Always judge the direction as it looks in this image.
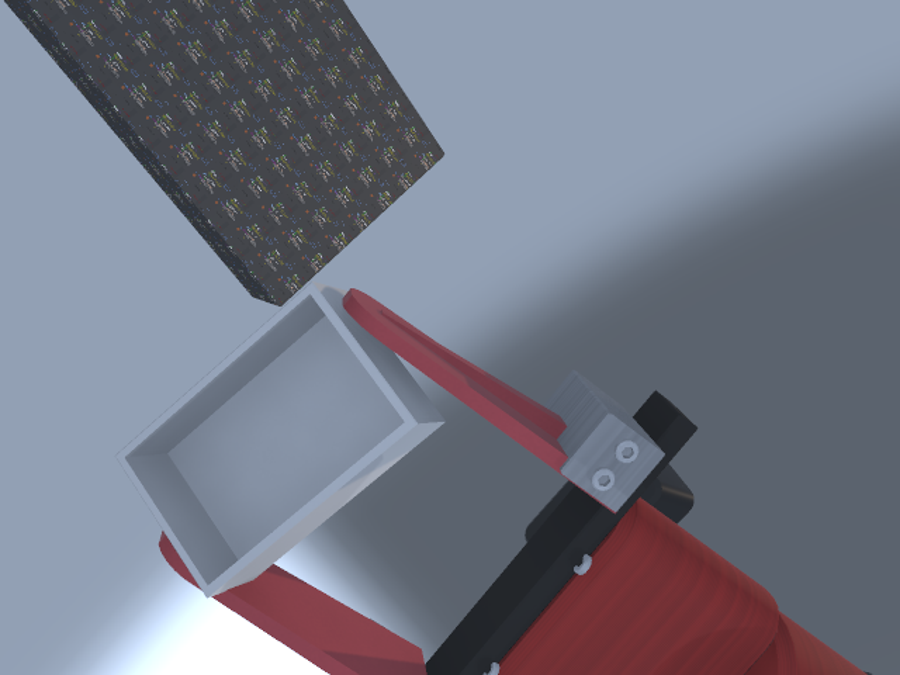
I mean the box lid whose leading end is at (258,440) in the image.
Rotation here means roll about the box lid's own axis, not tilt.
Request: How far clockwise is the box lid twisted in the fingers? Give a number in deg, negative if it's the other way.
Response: 12

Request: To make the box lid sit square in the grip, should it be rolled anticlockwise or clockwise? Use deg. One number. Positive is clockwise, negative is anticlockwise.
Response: -12
